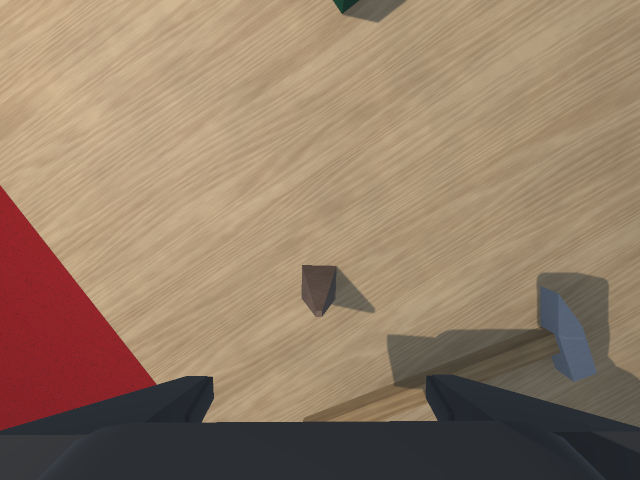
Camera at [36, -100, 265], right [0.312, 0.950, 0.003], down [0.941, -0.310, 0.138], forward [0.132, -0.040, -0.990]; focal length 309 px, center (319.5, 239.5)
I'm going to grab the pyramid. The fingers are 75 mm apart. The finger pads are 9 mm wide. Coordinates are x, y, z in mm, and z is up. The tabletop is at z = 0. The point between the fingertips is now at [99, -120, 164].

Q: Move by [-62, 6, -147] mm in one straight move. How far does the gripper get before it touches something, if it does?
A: All the way
